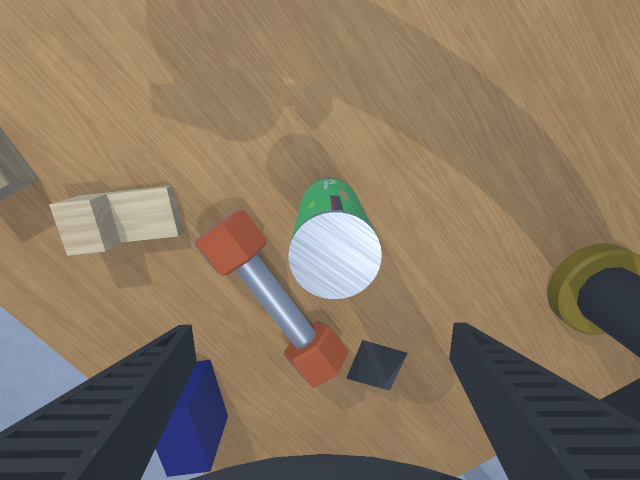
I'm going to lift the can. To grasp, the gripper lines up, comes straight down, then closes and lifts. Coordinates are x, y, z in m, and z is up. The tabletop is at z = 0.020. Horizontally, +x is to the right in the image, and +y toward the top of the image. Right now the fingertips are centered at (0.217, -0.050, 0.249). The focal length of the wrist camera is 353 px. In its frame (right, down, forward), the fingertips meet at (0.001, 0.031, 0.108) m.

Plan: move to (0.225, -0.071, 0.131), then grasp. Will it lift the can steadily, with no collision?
Yes.

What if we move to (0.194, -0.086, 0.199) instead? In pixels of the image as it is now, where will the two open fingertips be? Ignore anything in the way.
(190, 345) and (357, 344)

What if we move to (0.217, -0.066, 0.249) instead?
(199, 386) and (445, 384)
